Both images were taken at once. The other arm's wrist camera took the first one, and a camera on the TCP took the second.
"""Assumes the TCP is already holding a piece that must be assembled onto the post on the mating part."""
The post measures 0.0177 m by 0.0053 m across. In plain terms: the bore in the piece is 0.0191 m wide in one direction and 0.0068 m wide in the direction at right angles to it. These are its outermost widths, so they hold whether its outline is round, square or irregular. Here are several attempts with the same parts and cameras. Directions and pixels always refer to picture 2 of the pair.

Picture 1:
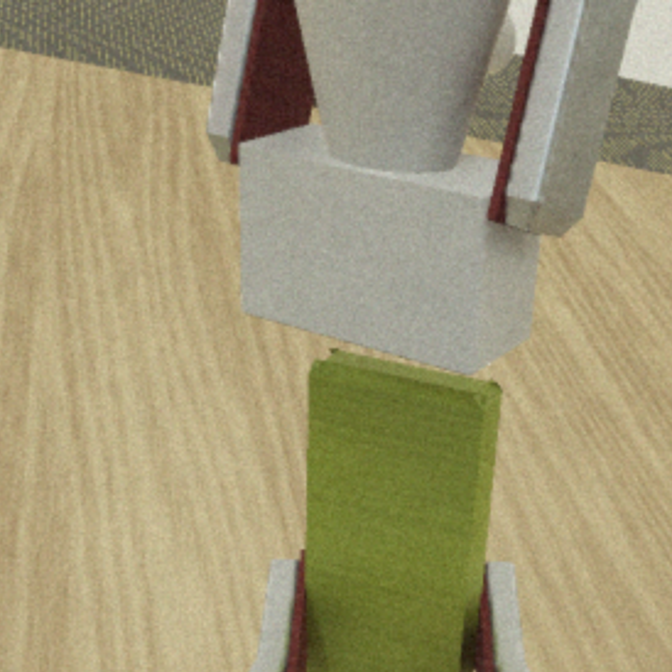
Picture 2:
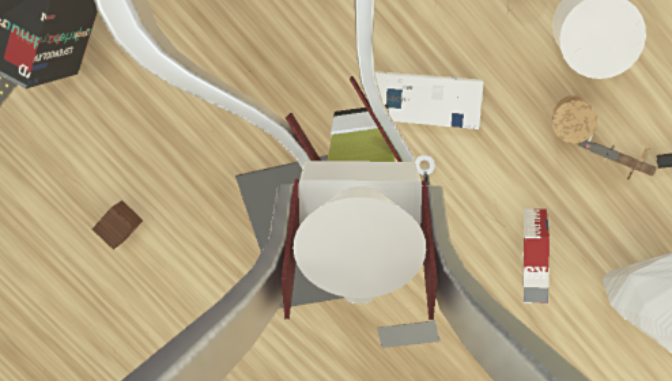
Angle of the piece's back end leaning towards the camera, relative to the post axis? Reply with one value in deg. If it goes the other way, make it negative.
0.0
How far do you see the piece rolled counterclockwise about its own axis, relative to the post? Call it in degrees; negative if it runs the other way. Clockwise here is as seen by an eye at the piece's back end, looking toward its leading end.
-8.7
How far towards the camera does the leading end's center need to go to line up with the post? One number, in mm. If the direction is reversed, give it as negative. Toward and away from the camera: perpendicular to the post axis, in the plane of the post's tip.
-5
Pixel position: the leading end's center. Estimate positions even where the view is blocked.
[360, 186]
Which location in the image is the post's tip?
[361, 199]
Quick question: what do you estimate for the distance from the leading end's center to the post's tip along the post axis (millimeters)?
6 mm

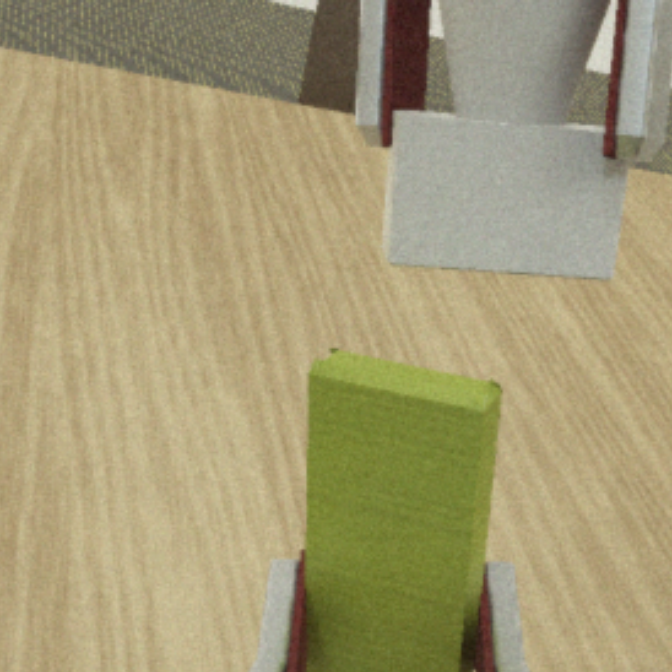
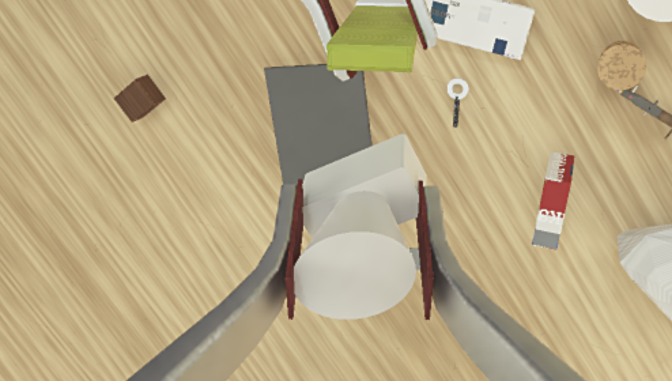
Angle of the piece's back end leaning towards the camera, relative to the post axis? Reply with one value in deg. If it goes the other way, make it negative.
-7.8
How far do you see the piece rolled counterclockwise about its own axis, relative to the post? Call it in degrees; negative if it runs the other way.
+26.3
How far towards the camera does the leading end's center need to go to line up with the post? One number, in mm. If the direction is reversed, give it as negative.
+23
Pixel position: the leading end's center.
[365, 174]
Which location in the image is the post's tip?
[369, 59]
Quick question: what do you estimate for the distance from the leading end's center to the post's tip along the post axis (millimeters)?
4 mm

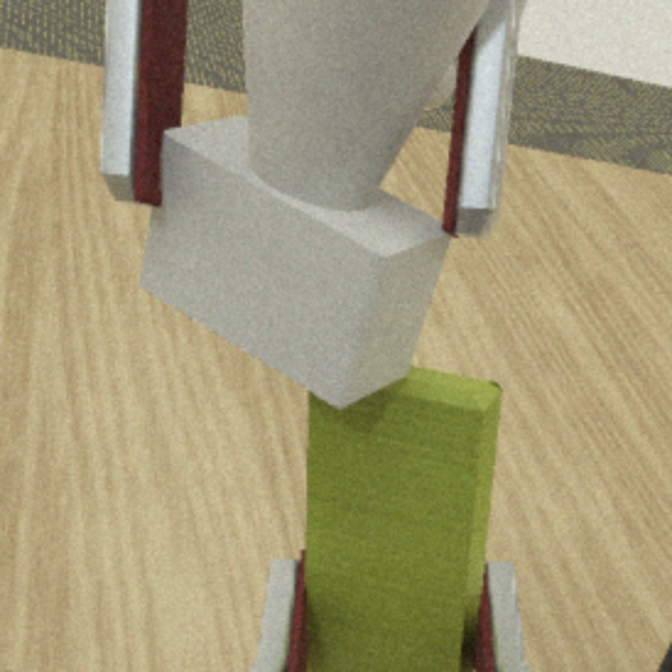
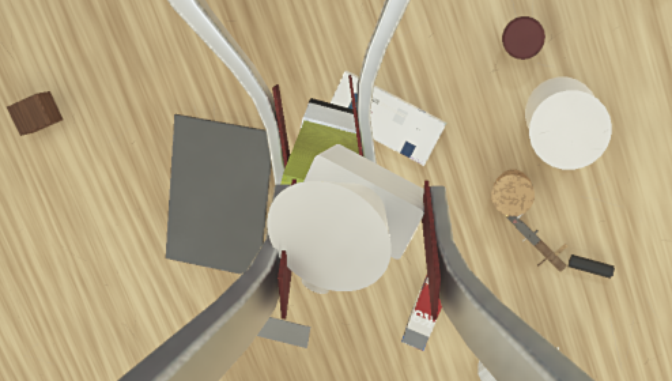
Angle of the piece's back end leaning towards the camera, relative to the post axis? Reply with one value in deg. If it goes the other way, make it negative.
+3.6
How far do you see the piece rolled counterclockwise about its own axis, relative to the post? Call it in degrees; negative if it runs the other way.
-10.1
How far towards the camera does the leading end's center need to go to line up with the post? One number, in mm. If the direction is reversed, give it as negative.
-3
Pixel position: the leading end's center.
[374, 191]
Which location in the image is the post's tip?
[318, 197]
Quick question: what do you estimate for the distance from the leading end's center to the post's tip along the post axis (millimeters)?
4 mm

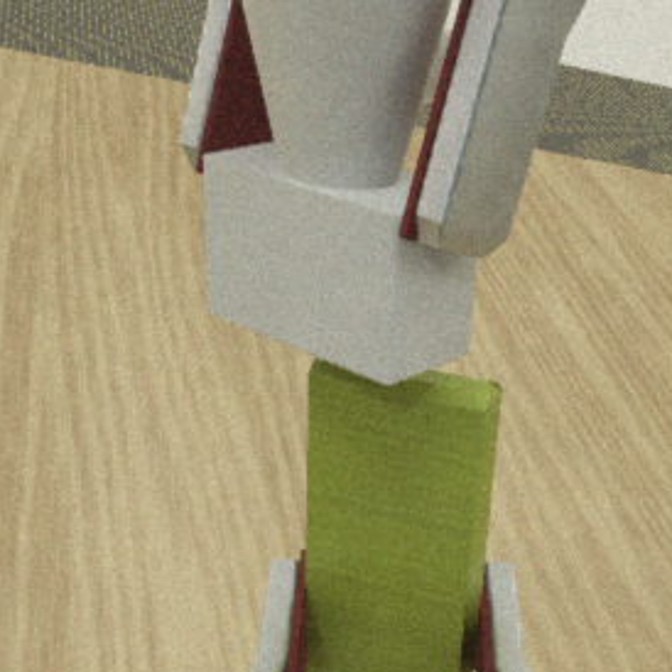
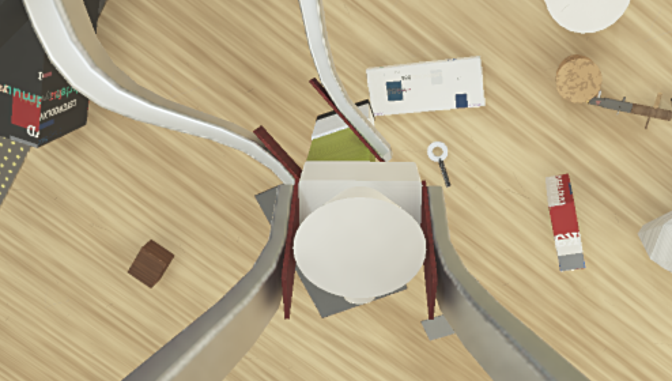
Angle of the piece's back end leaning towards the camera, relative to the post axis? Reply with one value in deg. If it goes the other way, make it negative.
0.0
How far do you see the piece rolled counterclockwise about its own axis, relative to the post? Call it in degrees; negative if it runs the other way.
-19.4
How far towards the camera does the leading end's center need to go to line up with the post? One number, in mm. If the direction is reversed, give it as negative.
-4
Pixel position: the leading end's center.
[360, 186]
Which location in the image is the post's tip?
[336, 200]
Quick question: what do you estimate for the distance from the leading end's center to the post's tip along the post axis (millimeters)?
3 mm

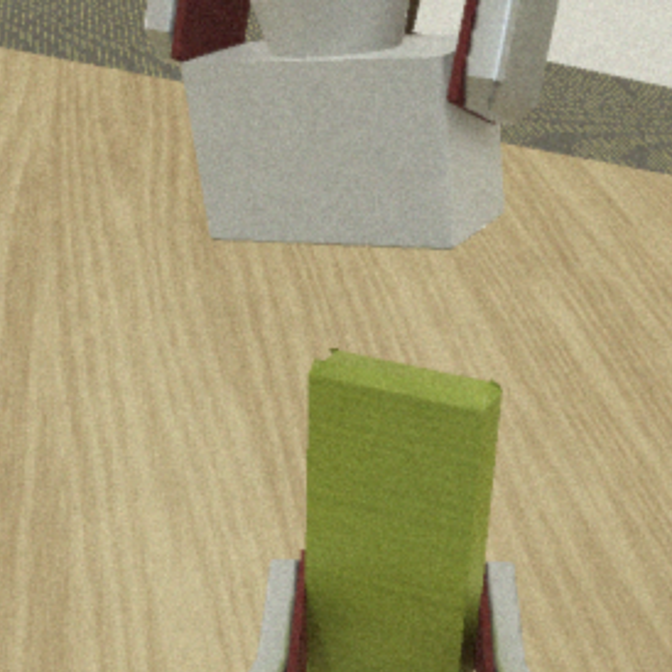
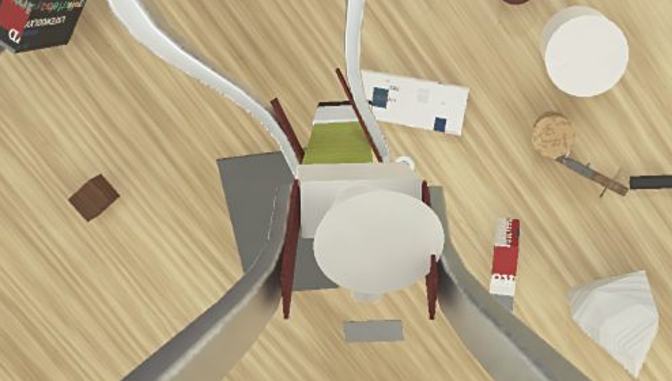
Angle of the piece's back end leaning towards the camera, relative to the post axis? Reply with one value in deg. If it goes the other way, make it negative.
+2.9
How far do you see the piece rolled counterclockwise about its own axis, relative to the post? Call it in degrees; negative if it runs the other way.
-3.3
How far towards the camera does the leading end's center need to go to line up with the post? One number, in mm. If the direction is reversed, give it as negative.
-4
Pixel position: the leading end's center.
[352, 189]
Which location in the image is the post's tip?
[336, 185]
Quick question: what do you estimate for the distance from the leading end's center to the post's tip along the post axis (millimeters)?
14 mm

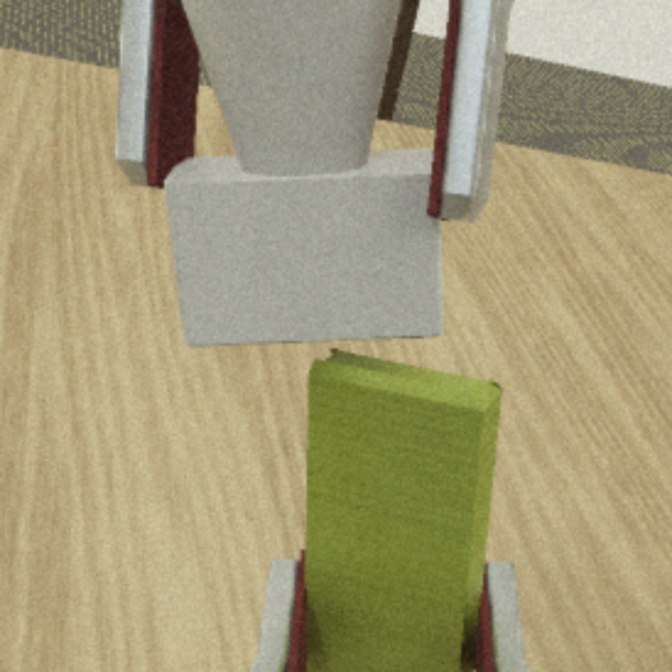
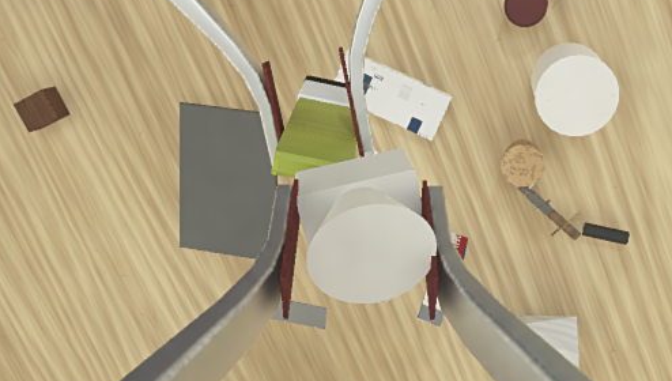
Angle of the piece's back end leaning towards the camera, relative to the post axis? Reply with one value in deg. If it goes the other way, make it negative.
-0.5
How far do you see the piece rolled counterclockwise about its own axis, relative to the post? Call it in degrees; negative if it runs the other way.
+23.6
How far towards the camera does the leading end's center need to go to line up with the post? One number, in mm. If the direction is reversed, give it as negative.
+1
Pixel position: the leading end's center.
[355, 184]
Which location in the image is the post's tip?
[312, 171]
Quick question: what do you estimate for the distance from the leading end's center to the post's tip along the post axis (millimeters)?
3 mm
